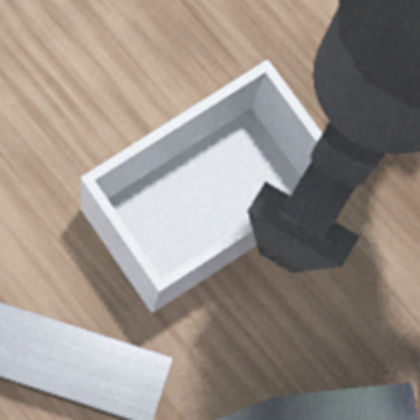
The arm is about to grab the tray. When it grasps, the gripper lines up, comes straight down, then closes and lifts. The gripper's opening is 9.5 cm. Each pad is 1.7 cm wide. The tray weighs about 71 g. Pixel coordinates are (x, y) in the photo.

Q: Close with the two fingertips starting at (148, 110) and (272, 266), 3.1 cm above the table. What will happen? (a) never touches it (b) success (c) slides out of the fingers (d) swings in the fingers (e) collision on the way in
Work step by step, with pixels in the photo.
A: Way in: clear.
The fingers overlap it by 2.0 cm from their tips.
Width at the pads: 6.3 cm
Once gripped, the pads press on it head-on.
Weight: about 71 g
Center of mass: (207, 192), 0.3 cm horizontally from the middle of where it's gripped
The pads can hold that.
Answer: b
